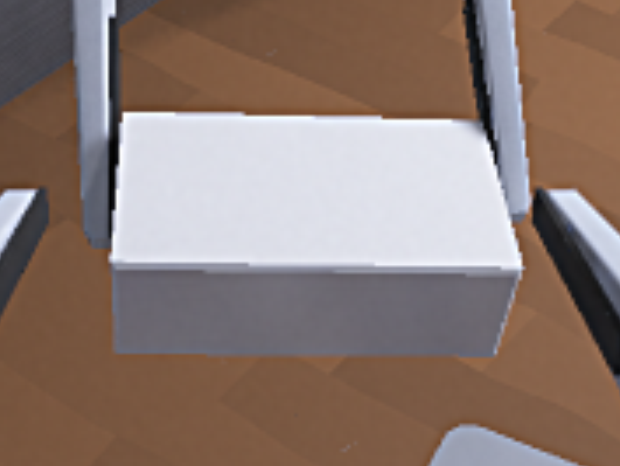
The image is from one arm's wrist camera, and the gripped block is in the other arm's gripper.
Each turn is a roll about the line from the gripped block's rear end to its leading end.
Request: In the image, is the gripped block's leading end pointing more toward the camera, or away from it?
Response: toward
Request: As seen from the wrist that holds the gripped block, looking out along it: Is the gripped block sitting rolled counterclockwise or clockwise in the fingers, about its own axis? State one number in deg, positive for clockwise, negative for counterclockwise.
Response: -6
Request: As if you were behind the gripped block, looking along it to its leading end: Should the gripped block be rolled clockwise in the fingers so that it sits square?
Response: yes
